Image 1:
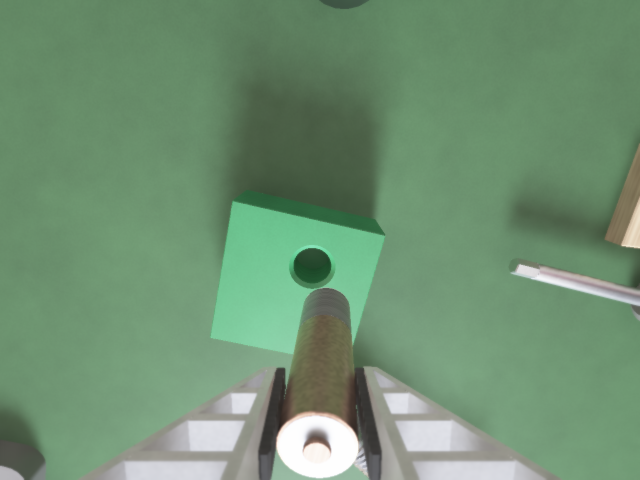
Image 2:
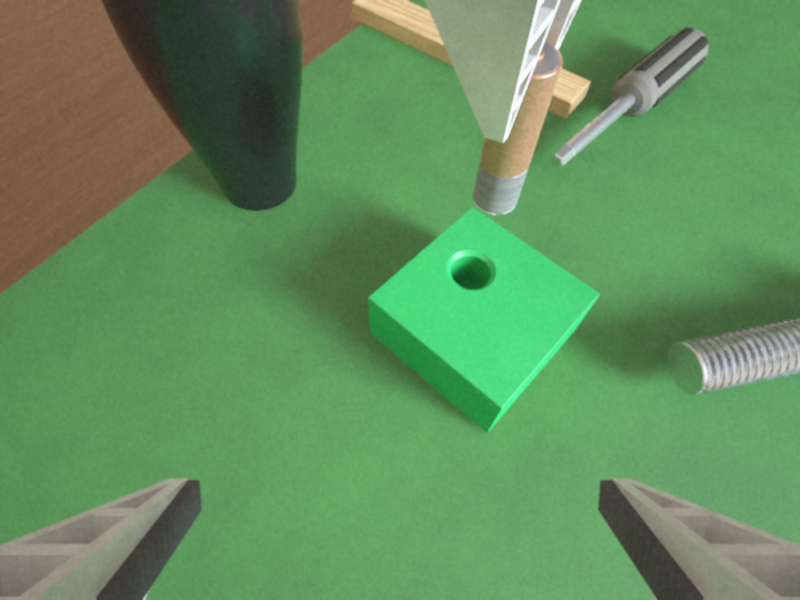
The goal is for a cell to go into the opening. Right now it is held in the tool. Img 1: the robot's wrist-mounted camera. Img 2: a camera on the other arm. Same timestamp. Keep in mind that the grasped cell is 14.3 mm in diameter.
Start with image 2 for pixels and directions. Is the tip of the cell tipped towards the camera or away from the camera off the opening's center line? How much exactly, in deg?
away, 3°
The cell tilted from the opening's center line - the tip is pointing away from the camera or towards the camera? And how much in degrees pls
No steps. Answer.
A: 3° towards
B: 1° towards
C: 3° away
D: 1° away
C
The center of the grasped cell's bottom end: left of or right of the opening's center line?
right
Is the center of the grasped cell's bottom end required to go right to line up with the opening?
no
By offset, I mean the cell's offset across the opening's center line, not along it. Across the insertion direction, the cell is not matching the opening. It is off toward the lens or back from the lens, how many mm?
Back from the lens, 4.8 mm.
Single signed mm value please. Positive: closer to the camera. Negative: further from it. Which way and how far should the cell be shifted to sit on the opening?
4.8
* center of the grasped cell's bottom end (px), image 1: [326, 308]
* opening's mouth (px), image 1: [312, 267]
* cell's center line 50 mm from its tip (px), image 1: [317, 447]
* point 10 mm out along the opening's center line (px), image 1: [311, 276]
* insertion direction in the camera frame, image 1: [0.00, -0.28, 0.96]
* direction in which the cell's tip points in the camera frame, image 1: [0.05, -0.29, 0.96]
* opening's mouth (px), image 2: [471, 269]
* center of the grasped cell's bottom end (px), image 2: [494, 197]
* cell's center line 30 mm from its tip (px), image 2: [514, 123]
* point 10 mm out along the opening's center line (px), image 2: [475, 253]
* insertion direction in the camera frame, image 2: [-0.03, 0.52, 0.86]
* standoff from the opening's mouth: 34.5 mm
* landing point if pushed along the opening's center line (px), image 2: [477, 260]
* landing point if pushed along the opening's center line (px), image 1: [324, 267]
